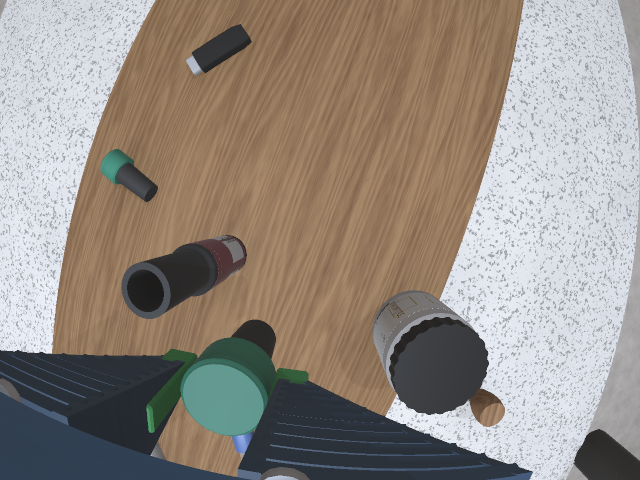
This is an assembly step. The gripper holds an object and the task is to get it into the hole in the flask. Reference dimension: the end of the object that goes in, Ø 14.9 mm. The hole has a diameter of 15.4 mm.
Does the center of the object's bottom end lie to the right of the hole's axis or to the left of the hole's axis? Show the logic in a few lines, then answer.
Tip at (256, 338), hole at (145, 291)
Gap along the axis ≈ 0.1 mm
Pushed straight in, it lands at (256, 338)
Its miss has a component of 109.3 px to the right
Scale that way ≈ 2.71 px/mm
Offset = 109.3 / 2.71 = 40.3 mm
So: Right
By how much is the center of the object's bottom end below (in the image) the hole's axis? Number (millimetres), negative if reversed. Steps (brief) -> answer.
Tip at (256, 338), hole at (145, 291)
Gap along the axis ≈ 0.1 mm
Pushed straight in, it lands at (256, 338)
Its miss has a component of 41.5 px toward the bottom of the picture
Scale that way ≈ 2.82 px/mm
Offset = 41.5 / 2.82 = 14.7 mm
So: +14.7
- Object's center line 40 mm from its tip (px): (224, 396)
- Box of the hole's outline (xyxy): [127, 269, 163, 312]
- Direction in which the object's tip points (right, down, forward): [0.01, -0.08, 1.00]
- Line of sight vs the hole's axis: 32°
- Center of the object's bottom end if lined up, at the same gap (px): (144, 291)
